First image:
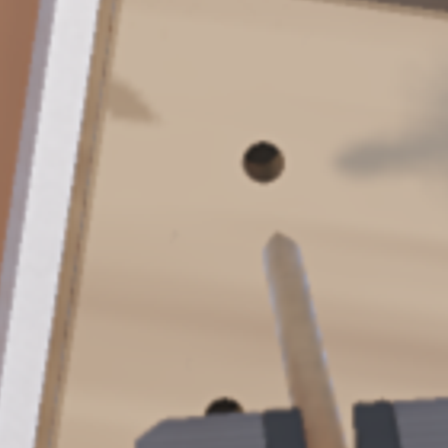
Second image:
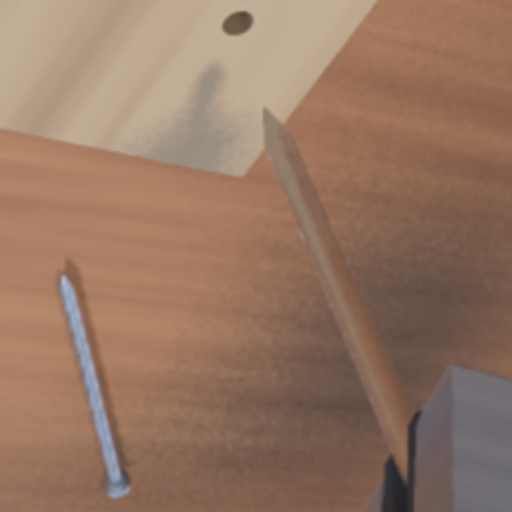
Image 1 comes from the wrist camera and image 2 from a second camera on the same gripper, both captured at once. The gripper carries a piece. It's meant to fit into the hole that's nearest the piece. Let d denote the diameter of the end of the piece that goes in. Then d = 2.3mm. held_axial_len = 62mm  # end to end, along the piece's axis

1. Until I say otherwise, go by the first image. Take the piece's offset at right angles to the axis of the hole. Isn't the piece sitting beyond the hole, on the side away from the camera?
Yes
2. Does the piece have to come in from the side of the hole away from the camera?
Yes
